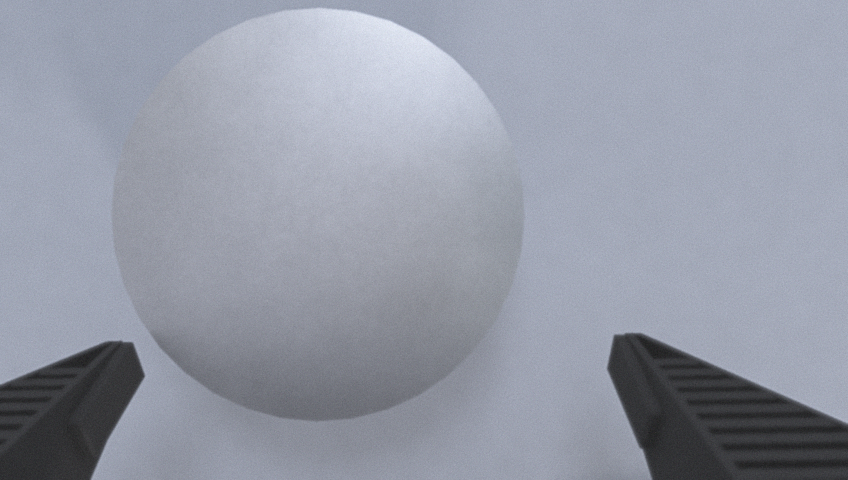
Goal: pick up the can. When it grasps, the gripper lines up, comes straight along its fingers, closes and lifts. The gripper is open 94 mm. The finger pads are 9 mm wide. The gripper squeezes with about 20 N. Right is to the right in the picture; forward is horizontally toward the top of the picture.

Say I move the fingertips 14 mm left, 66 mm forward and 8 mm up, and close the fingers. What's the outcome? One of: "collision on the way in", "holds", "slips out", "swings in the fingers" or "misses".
misses
